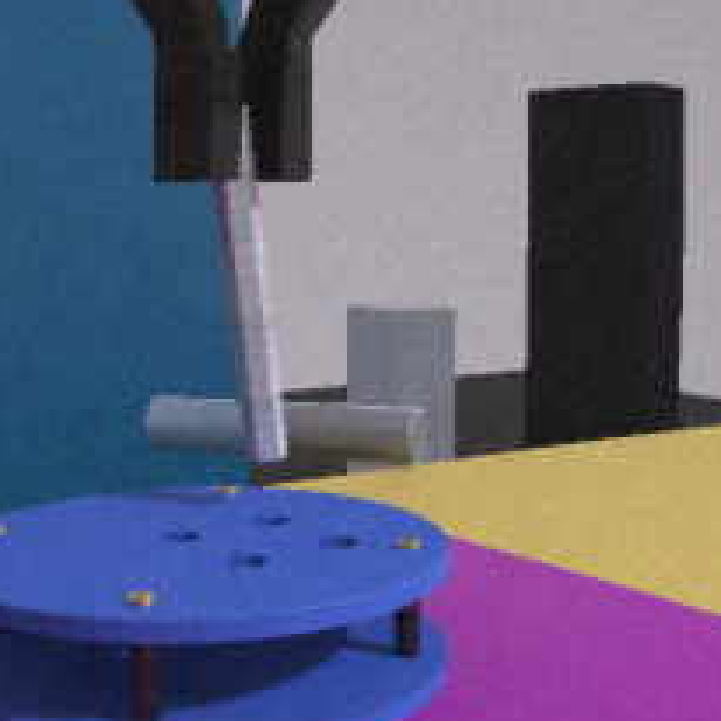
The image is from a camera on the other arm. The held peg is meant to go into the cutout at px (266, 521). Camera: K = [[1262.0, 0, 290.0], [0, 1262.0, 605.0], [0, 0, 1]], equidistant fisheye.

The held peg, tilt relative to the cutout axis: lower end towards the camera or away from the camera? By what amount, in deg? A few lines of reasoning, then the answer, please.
If it were straight, the held peg would be seen about 79° from end-on
It's seen about 75° from end-on
Its back end leans 79 - 75 = 4° towards the camera, so its lower end points away from the camera
Answer: away, 4 deg
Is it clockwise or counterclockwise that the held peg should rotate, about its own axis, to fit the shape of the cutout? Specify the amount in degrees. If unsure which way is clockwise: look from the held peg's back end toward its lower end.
Unclear from this view: somewhere between 29 deg clockwise and 11 deg counterclockwise. I'd look again from closer, or from another side.
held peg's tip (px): (267, 457)
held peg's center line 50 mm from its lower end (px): (239, 217)
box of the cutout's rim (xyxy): [243, 516, 289, 526]
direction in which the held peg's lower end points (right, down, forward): [0.11, 0.92, 0.37]
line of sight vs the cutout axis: 77 deg
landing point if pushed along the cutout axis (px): (268, 508)
